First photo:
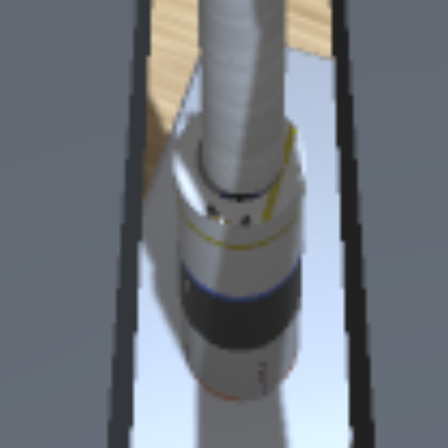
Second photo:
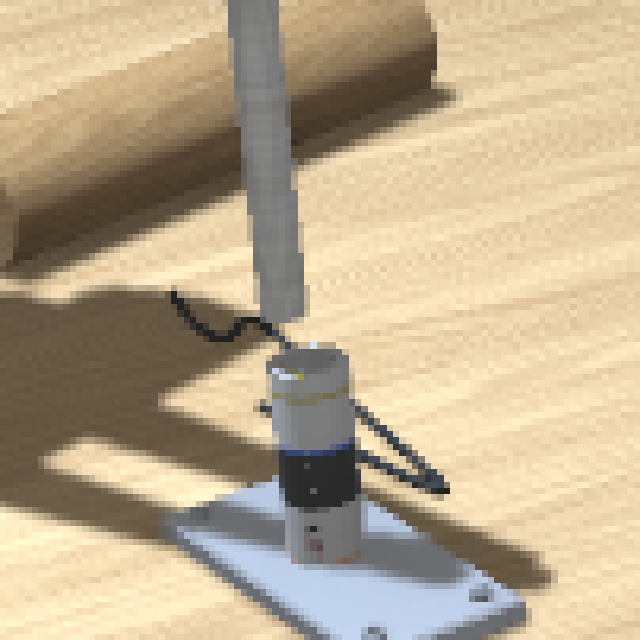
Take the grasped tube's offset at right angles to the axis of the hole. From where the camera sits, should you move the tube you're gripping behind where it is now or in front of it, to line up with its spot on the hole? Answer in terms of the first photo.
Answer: Behind

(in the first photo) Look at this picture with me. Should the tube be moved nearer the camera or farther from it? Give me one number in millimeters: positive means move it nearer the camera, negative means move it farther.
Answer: -4.2 mm
